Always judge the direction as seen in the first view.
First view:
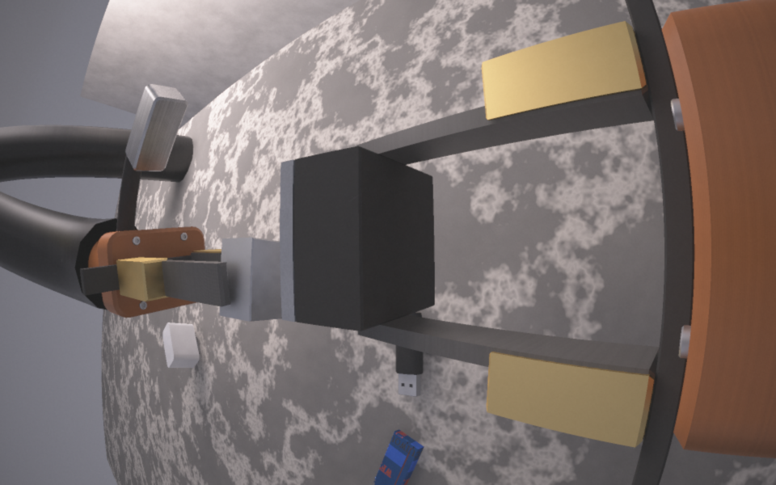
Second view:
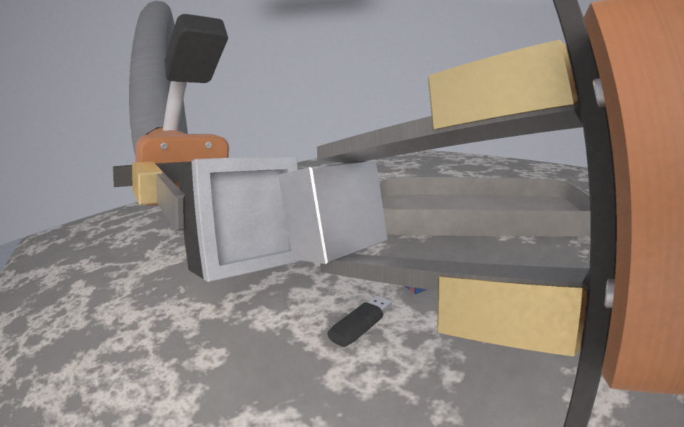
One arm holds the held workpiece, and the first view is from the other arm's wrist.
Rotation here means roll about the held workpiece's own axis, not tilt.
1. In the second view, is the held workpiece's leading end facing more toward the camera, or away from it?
Away
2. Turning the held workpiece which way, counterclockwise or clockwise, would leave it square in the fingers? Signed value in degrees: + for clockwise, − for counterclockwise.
-10
